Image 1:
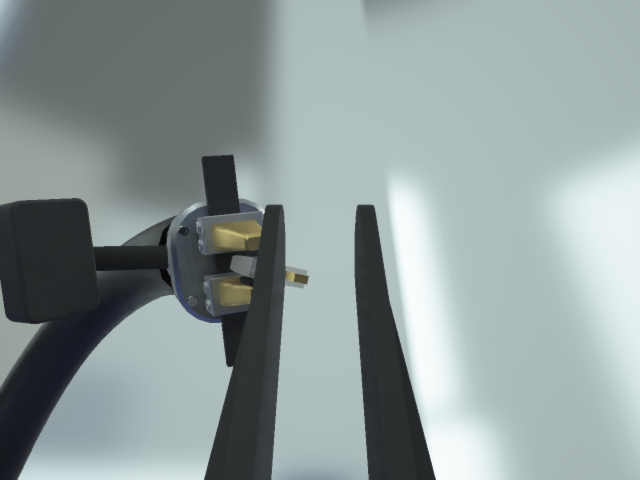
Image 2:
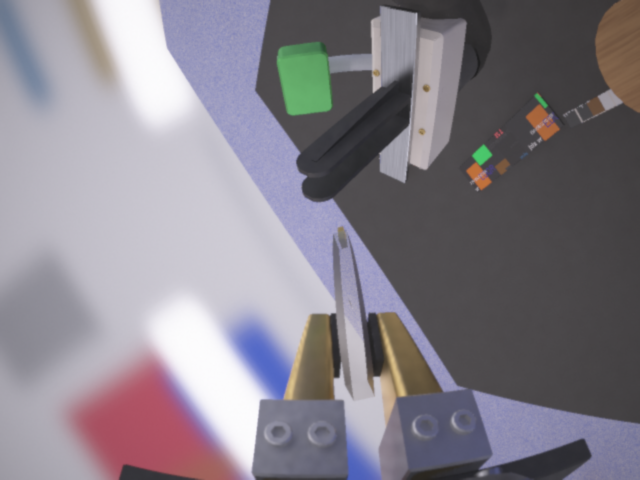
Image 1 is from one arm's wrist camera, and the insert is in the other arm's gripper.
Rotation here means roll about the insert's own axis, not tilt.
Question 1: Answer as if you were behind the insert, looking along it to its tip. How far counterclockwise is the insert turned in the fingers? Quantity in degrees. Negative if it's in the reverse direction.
+20
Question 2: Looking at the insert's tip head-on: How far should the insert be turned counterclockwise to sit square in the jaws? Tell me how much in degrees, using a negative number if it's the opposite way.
+20
